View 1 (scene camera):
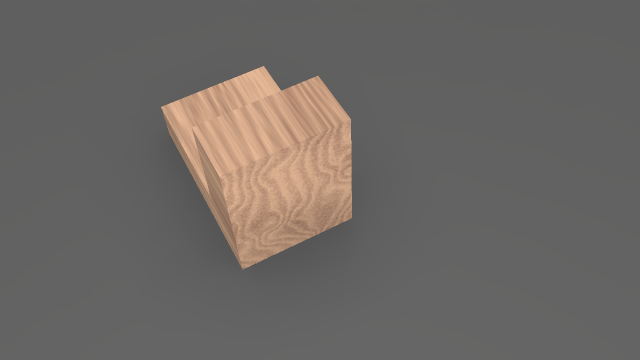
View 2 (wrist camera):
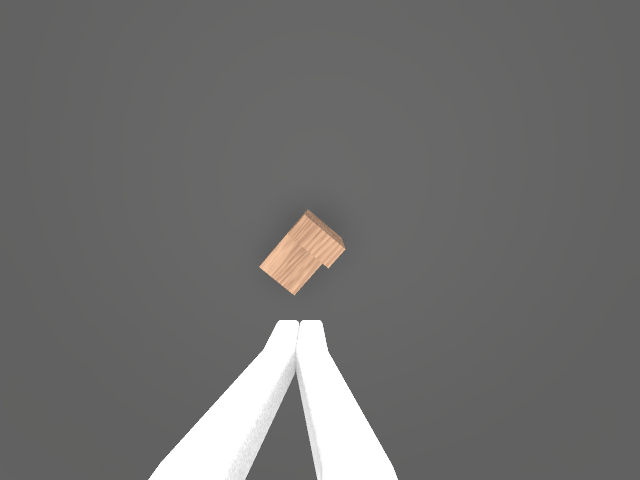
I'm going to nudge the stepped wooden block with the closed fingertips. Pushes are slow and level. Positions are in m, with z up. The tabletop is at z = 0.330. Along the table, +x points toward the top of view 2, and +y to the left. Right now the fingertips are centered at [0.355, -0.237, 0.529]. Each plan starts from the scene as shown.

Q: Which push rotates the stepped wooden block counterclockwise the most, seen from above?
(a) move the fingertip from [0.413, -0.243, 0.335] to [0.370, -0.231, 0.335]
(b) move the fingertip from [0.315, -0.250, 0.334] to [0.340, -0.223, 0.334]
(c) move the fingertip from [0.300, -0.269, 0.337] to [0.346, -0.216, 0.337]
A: (a)
